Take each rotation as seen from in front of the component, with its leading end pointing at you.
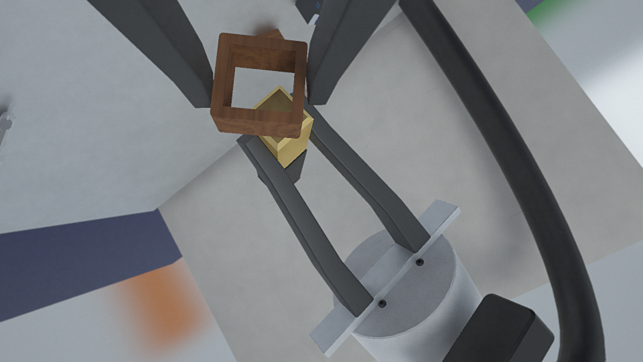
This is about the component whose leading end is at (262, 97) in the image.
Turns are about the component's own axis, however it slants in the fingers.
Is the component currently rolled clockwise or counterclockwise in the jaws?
Counterclockwise
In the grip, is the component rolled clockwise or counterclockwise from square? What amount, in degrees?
7 deg counterclockwise
